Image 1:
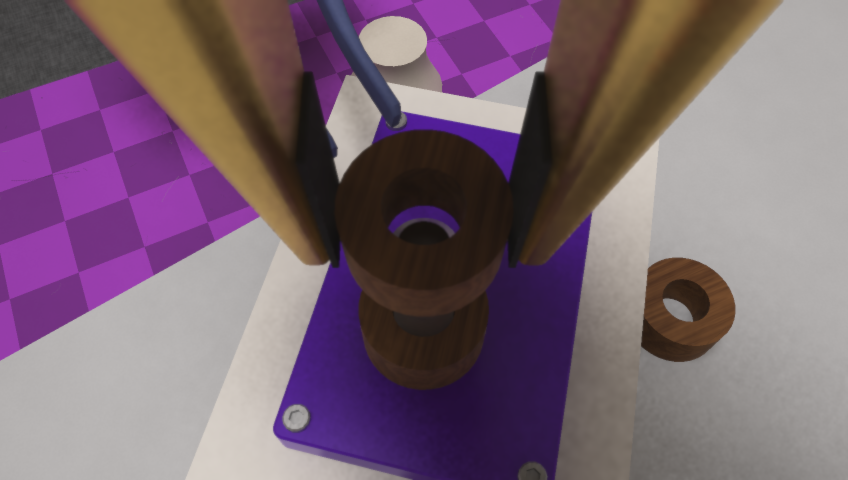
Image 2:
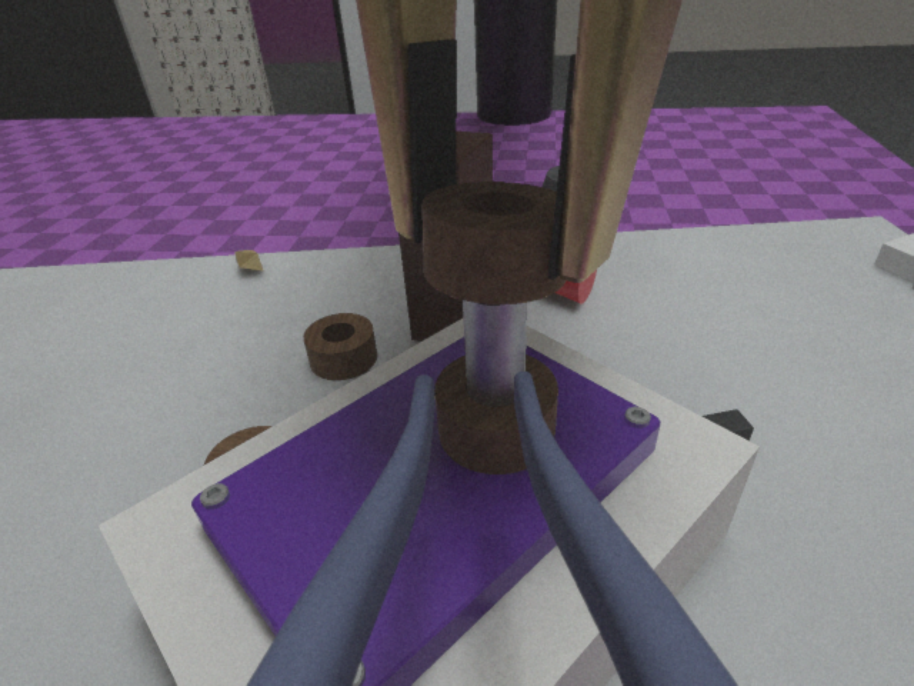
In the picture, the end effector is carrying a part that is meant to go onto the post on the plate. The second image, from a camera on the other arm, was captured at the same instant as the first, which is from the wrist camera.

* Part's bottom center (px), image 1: (424, 240)
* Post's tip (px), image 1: (424, 244)
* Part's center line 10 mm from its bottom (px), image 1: (424, 219)
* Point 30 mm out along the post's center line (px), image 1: (424, 156)
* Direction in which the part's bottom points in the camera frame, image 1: [0.00, 0.39, 0.92]
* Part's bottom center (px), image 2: (494, 272)
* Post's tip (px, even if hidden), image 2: (494, 280)
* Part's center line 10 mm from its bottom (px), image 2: (496, 229)
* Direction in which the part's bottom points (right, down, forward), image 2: [-0.01, 0.85, 0.52]
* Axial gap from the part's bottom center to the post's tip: 2.0 mm
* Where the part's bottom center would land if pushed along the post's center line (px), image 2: (494, 279)
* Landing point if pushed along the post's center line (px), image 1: (423, 245)

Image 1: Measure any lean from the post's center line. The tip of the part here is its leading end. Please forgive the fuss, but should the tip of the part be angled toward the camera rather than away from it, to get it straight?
Yes

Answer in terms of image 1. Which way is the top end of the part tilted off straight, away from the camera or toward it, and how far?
Toward the camera, 6.1 degrees

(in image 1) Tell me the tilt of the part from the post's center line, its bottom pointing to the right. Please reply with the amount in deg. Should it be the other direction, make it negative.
+0.1

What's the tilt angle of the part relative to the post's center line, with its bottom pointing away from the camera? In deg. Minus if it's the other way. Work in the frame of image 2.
-5.2

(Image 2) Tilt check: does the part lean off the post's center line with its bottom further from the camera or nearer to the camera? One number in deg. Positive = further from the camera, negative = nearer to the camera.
-5.2
